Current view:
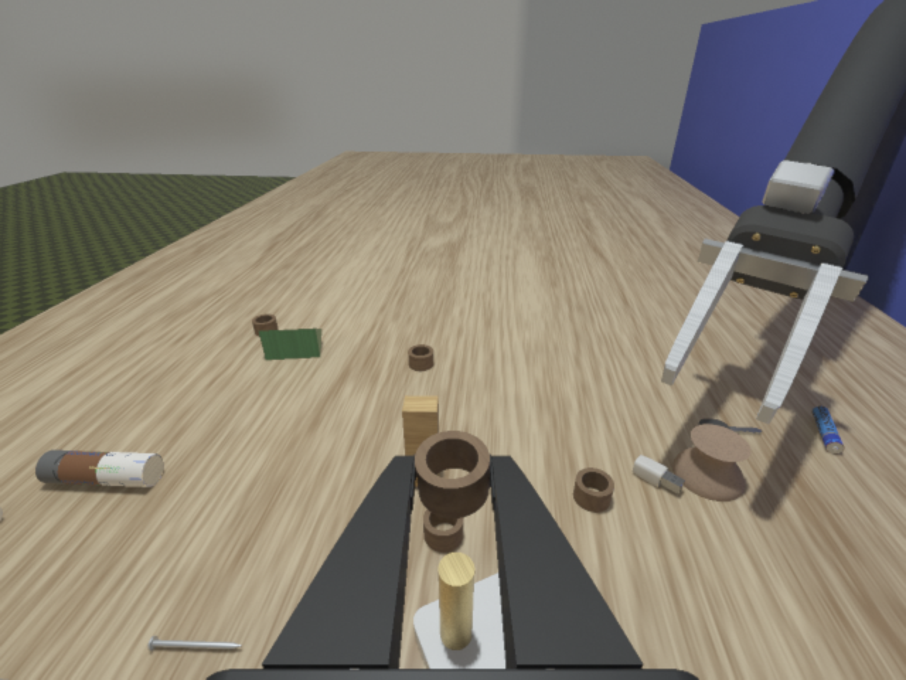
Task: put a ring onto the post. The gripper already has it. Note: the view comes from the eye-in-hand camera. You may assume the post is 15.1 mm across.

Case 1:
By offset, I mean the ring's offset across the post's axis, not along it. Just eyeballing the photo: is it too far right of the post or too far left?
It's too far left.

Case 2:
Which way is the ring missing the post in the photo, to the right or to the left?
It's missing it to the left.

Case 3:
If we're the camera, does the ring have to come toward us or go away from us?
away from us

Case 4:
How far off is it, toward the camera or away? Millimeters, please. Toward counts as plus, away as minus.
+11.6 mm
